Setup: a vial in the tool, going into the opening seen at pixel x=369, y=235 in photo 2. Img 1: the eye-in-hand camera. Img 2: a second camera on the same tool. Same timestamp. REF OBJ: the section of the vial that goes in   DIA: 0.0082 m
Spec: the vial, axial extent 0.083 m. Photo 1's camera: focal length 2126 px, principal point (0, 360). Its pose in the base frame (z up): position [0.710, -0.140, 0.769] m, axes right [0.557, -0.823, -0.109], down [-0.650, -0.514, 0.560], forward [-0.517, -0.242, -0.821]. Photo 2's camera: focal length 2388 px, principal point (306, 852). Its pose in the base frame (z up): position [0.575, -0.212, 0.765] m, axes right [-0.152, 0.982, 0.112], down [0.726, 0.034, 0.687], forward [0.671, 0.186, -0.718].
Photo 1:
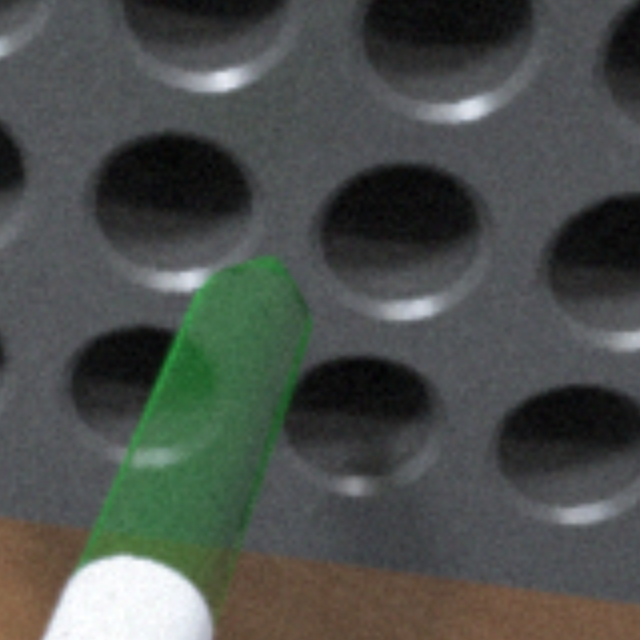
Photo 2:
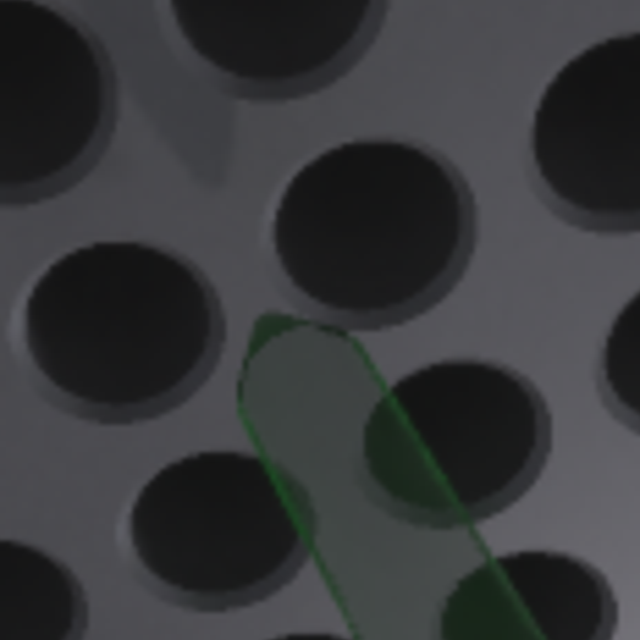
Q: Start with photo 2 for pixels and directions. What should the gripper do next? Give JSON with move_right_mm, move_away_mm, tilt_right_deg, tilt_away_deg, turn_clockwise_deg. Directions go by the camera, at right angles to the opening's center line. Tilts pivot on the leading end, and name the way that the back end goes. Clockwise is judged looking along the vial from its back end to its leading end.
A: {"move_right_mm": 7.1, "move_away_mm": -1.0, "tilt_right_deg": -10, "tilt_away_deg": 0, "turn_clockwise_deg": 0}
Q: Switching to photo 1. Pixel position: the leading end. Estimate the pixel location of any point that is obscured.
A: (270, 268)
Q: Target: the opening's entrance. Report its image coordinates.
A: (172, 212)
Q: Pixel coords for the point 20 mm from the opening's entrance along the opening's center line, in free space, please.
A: (159, 367)
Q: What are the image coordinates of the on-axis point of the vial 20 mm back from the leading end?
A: (213, 417)
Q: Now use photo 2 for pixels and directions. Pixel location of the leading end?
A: (269, 326)
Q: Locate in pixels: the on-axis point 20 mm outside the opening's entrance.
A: (417, 418)
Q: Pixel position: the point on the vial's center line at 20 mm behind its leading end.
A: (372, 508)
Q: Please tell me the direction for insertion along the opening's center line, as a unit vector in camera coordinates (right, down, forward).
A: [-0.11, -0.69, 0.72]
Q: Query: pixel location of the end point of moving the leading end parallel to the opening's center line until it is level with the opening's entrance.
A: (259, 276)
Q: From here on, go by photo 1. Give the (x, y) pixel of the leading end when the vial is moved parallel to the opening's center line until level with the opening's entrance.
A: (270, 226)
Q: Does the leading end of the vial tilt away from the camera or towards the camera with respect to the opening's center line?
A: Away
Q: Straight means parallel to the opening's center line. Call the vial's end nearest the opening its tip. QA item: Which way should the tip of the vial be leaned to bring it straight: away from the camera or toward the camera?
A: The tip should be leaned 3° toward the camera.
